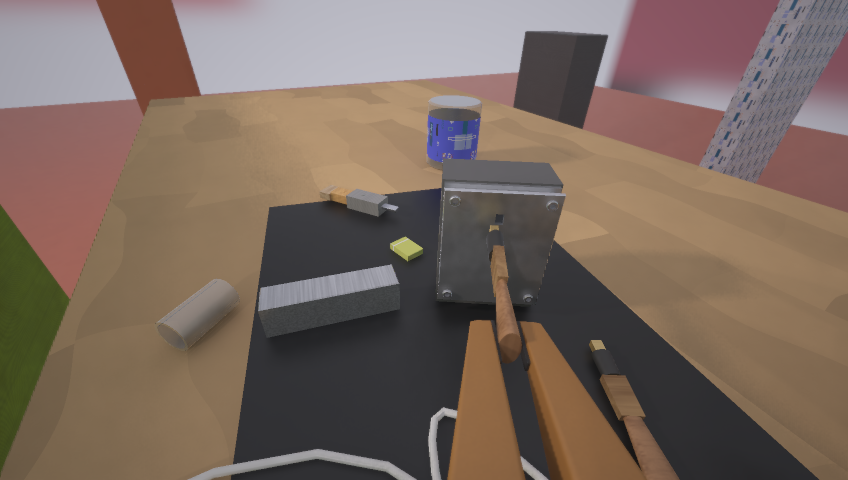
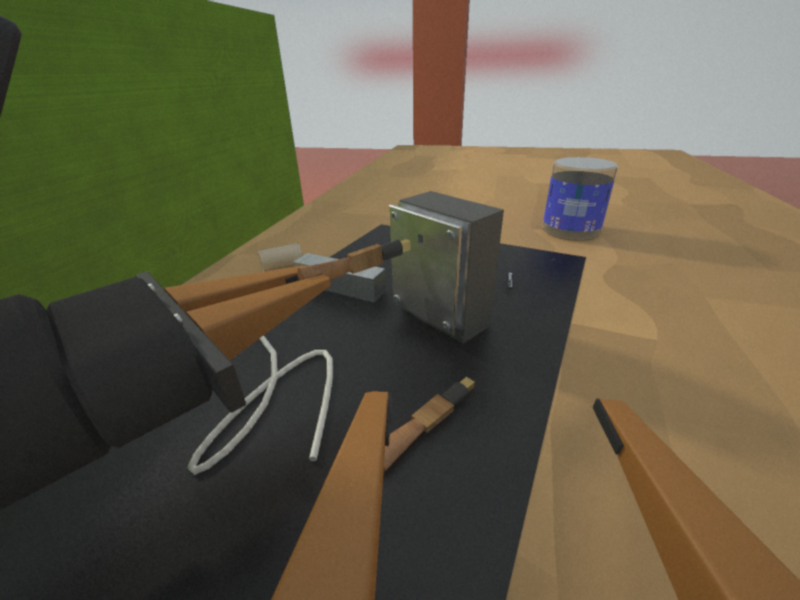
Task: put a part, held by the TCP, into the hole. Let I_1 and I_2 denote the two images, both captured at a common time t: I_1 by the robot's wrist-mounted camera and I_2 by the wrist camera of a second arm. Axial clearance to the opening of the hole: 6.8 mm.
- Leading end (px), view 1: (493, 230)
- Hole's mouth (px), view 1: (499, 219)
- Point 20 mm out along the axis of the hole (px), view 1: (505, 241)
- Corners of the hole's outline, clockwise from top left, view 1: (496, 214), (504, 214), (502, 225), (494, 224)
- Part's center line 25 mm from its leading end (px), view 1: (497, 260)
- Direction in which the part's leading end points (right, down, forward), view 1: [0.11, -0.53, 0.84]
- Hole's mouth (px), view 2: (420, 239)
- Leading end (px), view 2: (408, 244)
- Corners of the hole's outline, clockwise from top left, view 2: (418, 233), (423, 235), (423, 245), (418, 243)
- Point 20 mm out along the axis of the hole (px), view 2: (396, 248)
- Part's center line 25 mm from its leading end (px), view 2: (375, 255)
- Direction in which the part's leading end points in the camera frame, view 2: [0.77, -0.34, 0.54]
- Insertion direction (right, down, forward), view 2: [0.74, -0.36, 0.57]
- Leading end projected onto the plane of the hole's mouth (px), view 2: (416, 241)
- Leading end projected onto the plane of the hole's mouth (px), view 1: (492, 223)
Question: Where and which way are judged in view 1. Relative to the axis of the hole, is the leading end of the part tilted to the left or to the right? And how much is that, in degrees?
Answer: Right, 2°
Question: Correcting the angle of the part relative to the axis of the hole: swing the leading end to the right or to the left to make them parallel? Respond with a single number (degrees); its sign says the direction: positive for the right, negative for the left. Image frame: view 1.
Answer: -2
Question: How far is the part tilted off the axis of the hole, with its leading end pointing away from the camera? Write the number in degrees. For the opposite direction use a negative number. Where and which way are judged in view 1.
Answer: 1
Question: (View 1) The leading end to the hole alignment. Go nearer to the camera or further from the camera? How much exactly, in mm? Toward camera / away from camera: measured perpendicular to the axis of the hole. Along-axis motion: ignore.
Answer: Nearer, 1.0 mm
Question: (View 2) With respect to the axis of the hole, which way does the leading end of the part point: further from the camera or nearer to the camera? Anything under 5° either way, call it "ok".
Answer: ok
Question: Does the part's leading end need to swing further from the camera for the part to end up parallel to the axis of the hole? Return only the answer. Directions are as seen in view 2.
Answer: Yes
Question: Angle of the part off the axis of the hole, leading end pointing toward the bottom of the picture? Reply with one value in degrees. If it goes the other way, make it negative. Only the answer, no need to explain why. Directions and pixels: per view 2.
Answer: 2
